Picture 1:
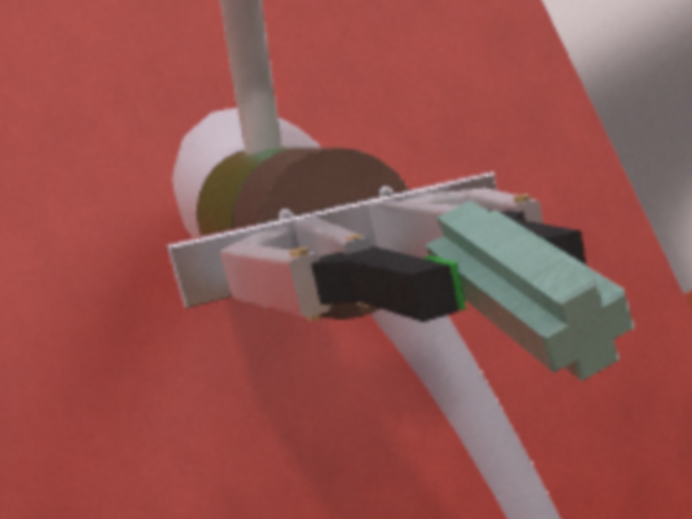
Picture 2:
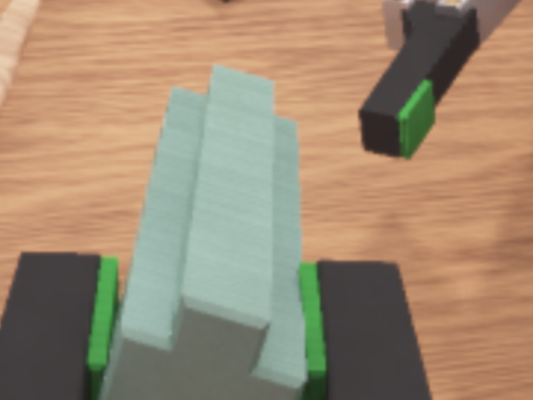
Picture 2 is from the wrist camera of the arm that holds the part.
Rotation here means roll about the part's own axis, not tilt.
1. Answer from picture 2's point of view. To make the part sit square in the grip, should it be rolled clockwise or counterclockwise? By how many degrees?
counterclockwise, 14 degrees
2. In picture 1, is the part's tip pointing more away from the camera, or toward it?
toward
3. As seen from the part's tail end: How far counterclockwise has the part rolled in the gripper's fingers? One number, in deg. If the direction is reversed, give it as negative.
-14
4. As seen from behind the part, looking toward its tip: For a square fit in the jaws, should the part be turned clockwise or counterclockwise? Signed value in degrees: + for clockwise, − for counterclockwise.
-14
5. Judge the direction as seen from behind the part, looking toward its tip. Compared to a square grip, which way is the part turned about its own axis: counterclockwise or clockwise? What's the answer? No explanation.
clockwise
